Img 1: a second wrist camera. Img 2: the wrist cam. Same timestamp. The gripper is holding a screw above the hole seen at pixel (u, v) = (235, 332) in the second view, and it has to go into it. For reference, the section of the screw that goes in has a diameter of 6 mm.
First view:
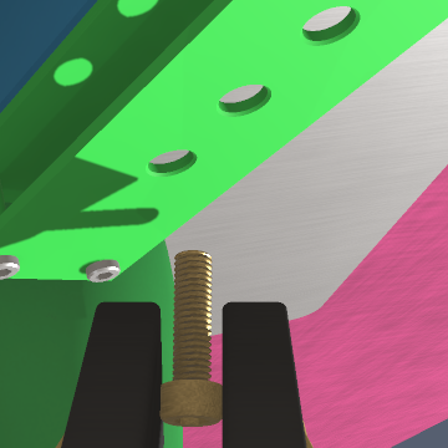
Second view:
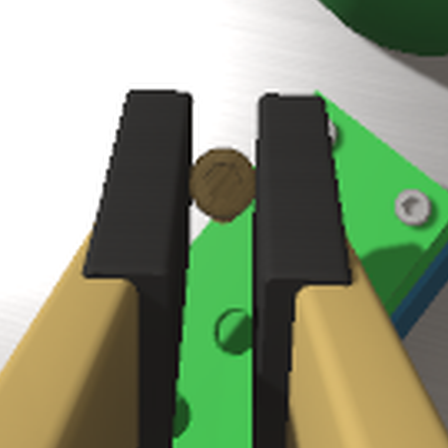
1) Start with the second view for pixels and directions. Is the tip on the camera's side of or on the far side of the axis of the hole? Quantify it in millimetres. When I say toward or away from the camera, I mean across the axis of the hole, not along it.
far side, 6 mm
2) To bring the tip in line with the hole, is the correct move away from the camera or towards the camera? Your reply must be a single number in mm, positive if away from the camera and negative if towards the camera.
-6
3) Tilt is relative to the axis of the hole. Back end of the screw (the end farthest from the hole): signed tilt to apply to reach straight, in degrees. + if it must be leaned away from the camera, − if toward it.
15°
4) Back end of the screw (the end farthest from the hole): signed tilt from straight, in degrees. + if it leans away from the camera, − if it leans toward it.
-15°
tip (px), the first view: [193, 256]
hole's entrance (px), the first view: [171, 163]
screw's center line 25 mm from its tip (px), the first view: [191, 416]
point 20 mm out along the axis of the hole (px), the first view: [208, 293]
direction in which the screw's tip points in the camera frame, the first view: [0.00, -0.90, 0.44]
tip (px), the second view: [223, 205]
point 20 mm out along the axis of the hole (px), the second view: [199, 328]
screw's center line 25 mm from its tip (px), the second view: [222, 181]
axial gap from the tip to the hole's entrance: 7 mm
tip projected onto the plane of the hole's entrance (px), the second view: [234, 211]
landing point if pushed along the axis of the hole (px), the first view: [181, 216]
